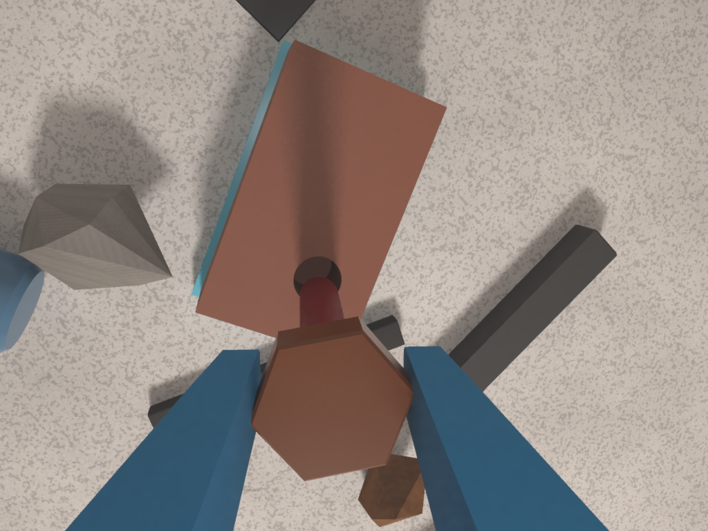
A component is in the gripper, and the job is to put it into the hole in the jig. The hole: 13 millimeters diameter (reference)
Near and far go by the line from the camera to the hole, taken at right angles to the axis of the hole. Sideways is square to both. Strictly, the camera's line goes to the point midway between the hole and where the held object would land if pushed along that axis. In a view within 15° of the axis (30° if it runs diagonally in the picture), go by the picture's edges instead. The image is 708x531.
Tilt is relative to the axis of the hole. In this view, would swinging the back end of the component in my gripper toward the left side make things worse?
Yes
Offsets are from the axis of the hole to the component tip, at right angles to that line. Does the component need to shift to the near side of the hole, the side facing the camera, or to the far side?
near
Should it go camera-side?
Yes.
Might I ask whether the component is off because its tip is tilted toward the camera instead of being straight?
No
